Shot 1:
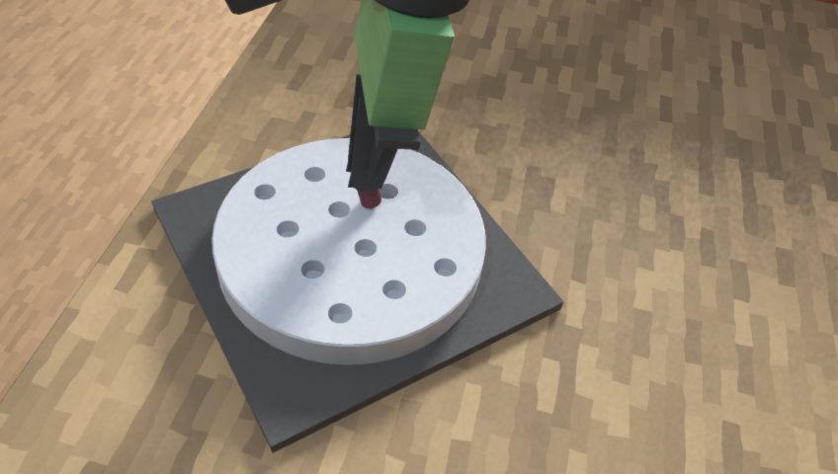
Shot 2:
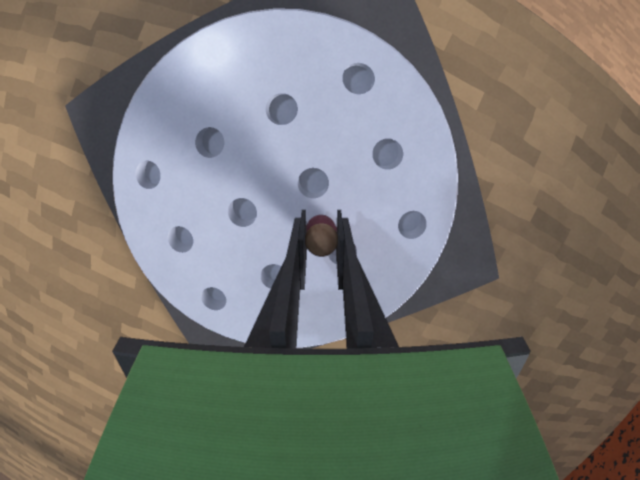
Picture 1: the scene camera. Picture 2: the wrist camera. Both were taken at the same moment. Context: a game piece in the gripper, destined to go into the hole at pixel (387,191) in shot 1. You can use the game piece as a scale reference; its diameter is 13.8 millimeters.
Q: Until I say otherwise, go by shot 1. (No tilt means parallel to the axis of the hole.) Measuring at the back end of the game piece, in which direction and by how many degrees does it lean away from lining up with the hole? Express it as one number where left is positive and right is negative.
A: +12°

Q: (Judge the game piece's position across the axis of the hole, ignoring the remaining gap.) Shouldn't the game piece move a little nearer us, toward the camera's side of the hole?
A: No

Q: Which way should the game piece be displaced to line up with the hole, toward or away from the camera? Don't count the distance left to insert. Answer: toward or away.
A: away

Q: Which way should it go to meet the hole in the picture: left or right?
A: Right
